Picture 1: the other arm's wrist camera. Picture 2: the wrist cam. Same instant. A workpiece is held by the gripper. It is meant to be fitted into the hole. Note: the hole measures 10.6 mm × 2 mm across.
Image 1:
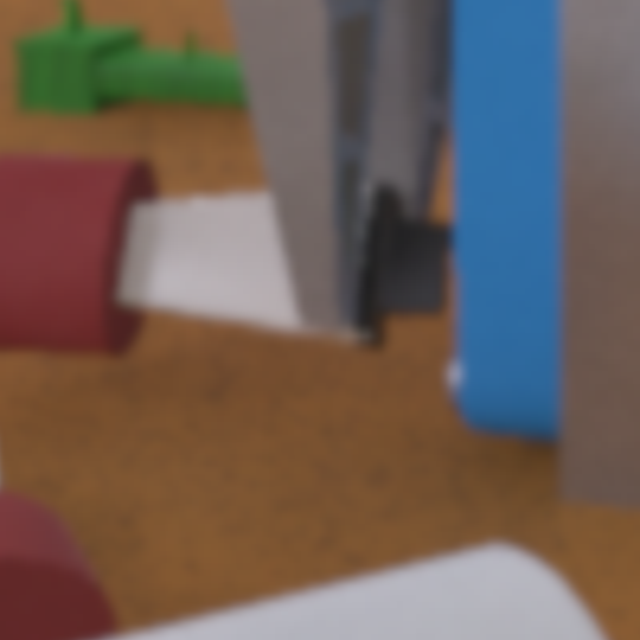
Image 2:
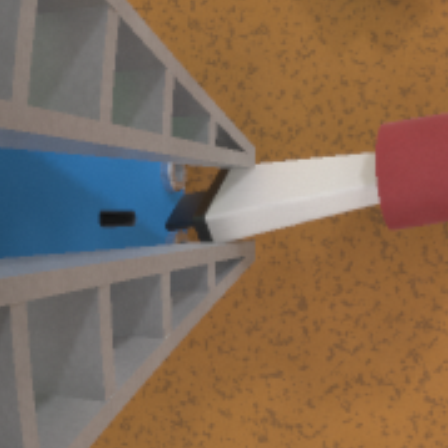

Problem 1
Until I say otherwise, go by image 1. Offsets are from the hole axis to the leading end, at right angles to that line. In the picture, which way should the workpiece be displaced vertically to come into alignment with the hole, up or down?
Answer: Up
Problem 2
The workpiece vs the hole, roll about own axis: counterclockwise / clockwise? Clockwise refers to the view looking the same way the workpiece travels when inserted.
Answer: counterclockwise
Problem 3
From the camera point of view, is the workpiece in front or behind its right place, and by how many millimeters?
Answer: Behind, 2 mm
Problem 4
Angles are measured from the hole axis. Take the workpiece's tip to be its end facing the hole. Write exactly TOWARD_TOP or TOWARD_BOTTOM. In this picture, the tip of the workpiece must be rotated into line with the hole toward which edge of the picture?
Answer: TOWARD_BOTTOM
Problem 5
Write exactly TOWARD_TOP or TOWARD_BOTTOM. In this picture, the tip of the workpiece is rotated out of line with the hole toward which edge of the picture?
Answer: TOWARD_TOP
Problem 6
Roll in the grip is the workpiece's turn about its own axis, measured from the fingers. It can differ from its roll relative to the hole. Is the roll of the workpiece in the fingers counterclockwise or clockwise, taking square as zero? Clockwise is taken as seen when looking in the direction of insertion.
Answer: counterclockwise
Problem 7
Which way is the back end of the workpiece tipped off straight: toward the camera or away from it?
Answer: The back end is tipped toward the camera.
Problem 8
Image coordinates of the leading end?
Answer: (448, 268)
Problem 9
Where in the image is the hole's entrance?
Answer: (501, 192)
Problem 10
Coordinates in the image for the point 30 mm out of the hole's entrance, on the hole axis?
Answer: (235, 171)
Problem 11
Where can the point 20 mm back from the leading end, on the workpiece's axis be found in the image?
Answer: (265, 261)
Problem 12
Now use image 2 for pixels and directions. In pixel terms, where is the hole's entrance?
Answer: (118, 218)
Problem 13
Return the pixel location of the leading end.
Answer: (175, 212)
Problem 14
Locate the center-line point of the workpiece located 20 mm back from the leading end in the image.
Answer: (292, 191)
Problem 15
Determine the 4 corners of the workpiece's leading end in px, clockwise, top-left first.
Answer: (182, 193), (186, 202), (168, 232), (164, 224)
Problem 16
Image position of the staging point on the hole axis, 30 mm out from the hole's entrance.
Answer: (301, 203)
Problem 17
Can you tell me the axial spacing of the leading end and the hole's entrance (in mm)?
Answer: 6
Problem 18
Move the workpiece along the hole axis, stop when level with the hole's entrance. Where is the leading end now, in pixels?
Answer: (144, 215)
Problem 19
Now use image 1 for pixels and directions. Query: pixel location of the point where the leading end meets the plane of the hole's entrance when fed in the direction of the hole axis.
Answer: (501, 273)
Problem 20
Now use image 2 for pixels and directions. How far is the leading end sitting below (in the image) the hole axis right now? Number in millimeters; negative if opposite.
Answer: 0
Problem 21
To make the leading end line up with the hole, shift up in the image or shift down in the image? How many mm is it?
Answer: 0 mm
